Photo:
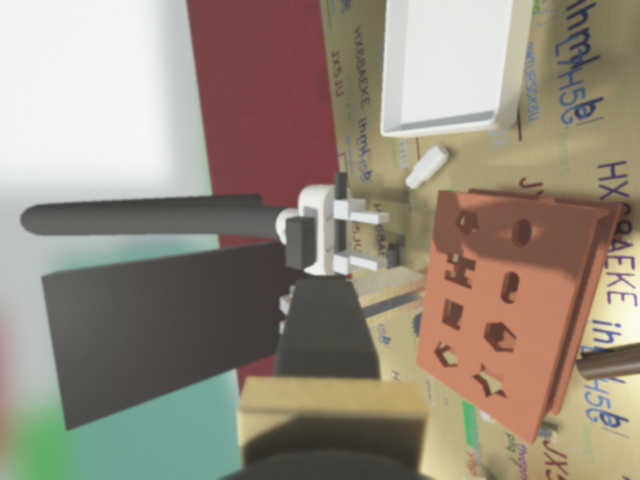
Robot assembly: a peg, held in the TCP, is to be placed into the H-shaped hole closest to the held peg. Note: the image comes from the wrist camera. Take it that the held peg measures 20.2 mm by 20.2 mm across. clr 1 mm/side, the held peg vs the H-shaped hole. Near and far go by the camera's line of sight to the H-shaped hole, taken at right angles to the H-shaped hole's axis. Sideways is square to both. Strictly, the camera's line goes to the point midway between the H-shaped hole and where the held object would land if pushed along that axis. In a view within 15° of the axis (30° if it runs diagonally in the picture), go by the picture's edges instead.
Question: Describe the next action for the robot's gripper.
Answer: It's lined up and straight, so push it straight in.
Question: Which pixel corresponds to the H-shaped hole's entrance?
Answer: x=459, y=270
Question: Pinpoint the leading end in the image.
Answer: x=412, y=285
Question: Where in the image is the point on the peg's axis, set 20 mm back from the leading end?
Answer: x=390, y=292
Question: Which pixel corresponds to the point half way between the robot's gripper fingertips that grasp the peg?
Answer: x=321, y=304
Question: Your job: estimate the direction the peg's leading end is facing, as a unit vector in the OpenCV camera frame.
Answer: [0.83, -0.12, 0.55]
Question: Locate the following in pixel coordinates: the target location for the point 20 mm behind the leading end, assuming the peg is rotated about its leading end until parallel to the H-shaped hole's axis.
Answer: x=390, y=292
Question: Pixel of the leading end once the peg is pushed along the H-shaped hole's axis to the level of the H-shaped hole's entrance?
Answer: x=459, y=270
